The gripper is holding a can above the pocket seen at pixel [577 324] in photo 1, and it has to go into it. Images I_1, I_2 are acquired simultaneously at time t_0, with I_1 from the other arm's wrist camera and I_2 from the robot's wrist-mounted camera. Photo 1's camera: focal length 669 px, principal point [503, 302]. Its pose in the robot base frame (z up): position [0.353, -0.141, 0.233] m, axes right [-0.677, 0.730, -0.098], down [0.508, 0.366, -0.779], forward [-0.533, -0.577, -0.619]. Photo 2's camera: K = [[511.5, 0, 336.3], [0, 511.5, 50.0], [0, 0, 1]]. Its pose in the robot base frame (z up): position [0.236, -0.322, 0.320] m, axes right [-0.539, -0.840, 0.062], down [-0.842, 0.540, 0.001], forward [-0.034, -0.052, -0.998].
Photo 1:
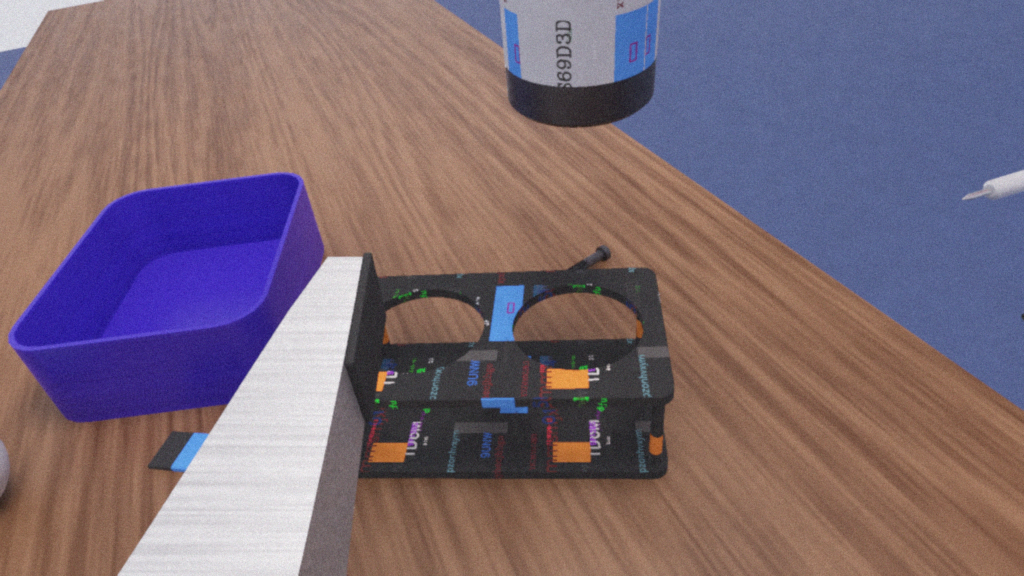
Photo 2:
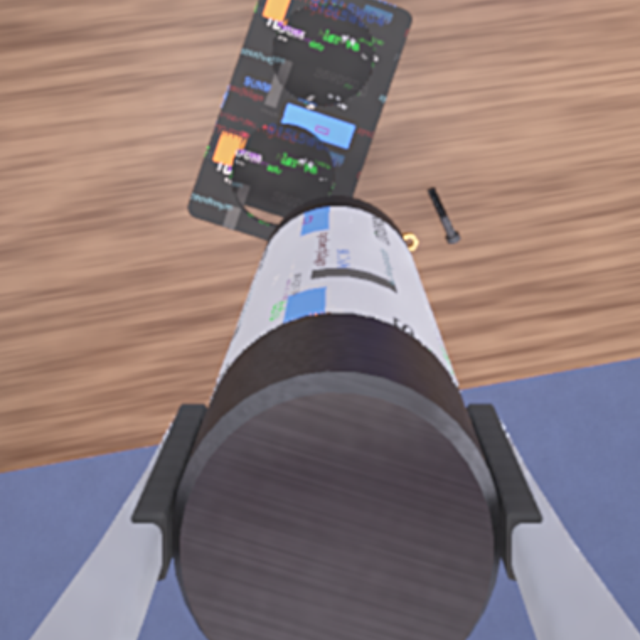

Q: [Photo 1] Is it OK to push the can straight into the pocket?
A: Not yet. Tilt the can's tail end 3.4 degrees away from the camera, pivoting on its leading end. Move the can 4.2 mm left and 25.9 mm towards the camera. Then guide it straight in.
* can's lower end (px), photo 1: [580, 95]
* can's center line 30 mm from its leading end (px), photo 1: [579, 11]
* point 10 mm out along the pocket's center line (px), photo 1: [576, 305]
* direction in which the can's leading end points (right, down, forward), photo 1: [0.08, 0.74, 0.67]
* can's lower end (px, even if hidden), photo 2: [336, 267]
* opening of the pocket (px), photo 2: [282, 174]
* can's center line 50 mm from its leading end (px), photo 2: [336, 349]
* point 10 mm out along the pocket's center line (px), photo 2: [281, 179]
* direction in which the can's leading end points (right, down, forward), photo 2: [0.00, 0.00, 1.00]
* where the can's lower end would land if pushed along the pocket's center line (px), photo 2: [326, 197]
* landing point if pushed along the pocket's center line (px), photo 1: [585, 286]
